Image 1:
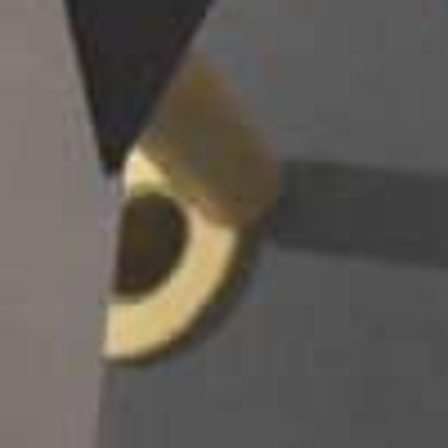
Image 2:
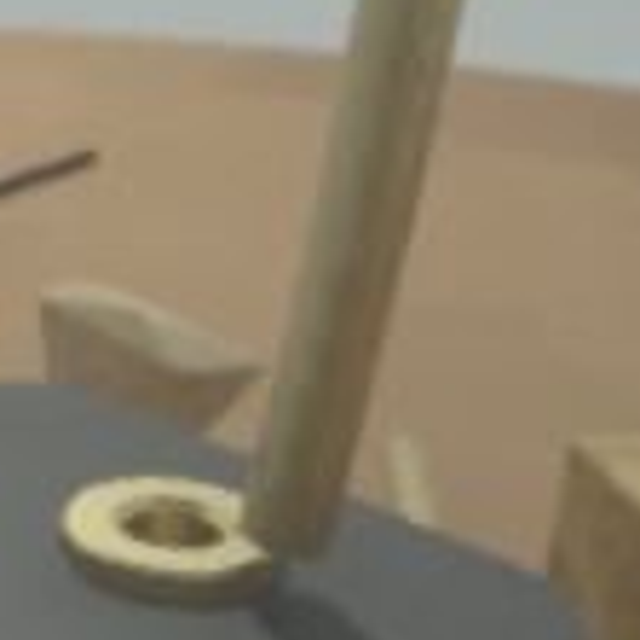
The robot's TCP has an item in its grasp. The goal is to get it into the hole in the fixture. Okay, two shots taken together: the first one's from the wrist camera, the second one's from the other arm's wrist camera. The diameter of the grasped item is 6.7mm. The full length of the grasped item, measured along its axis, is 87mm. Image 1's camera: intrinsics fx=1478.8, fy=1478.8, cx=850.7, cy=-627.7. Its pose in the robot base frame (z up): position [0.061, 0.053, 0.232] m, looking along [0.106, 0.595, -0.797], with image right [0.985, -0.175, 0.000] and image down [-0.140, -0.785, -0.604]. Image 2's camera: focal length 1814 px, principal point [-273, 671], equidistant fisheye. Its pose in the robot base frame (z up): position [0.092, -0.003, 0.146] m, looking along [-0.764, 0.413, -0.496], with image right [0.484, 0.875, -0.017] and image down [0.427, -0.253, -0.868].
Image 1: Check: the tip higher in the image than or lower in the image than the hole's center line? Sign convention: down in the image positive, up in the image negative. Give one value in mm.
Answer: -6
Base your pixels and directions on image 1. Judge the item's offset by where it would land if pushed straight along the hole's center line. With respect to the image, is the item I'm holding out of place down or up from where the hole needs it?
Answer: up
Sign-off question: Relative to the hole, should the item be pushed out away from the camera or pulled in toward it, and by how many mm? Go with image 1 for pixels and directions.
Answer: Out away from the camera, 6 mm
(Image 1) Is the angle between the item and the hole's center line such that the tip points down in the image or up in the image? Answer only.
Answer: Down
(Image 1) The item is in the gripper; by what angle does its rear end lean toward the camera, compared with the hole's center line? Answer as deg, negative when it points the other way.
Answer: 0.1
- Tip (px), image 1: [238, 185]
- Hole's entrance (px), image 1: [136, 242]
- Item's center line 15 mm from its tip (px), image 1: [188, 125]
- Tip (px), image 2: [283, 537]
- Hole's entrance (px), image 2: [173, 521]
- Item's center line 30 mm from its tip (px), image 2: [386, 113]
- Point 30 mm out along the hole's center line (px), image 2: [207, 106]
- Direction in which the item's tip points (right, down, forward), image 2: [-0.11, 0.86, 0.49]
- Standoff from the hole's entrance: 2 mm
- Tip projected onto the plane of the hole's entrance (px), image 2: [280, 561]
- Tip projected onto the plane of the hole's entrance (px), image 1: [245, 188]
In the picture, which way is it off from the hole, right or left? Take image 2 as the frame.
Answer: right
